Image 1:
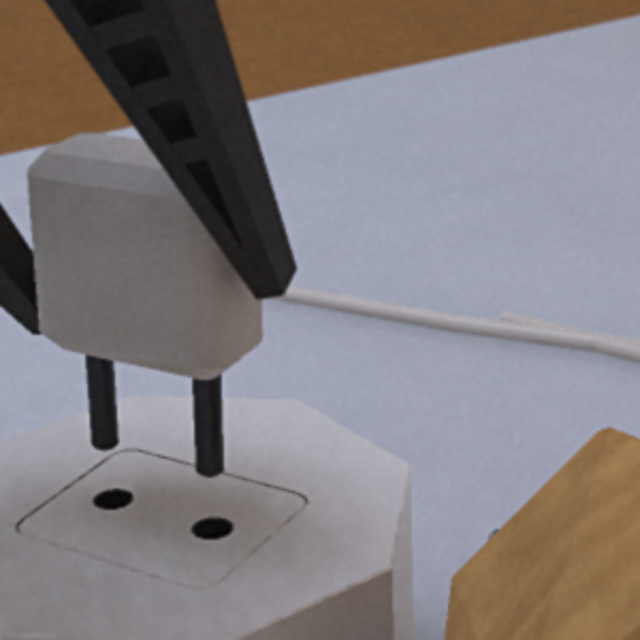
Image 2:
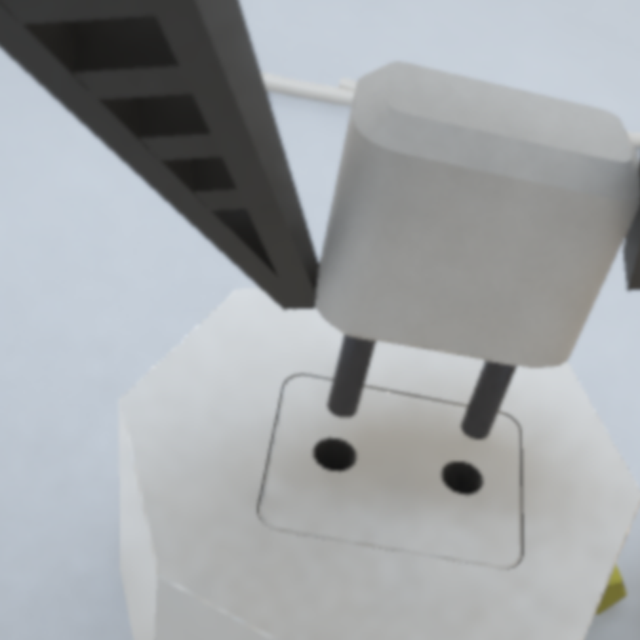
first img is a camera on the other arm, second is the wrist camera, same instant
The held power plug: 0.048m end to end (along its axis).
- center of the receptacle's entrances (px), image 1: (161, 513)
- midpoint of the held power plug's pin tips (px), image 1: (156, 458)
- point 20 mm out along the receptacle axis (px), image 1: (150, 398)
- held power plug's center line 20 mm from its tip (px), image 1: (150, 337)
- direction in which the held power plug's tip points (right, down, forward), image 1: [0.03, 0.90, 0.43]
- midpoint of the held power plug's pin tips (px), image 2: (408, 420)
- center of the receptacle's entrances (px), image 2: (399, 466)
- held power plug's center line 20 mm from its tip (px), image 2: (444, 311)
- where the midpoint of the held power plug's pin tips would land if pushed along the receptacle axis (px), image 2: (396, 461)
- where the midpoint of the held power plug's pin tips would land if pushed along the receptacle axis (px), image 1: (162, 510)

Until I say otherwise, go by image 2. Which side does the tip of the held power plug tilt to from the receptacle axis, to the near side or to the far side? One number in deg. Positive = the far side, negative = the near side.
-3.0

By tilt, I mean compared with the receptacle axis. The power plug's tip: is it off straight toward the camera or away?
Toward, by 3.0°.

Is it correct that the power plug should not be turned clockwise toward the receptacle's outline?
No

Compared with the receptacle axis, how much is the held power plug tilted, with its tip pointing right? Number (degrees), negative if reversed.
-0.5

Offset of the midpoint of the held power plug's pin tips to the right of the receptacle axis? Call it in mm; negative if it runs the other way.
-0.7
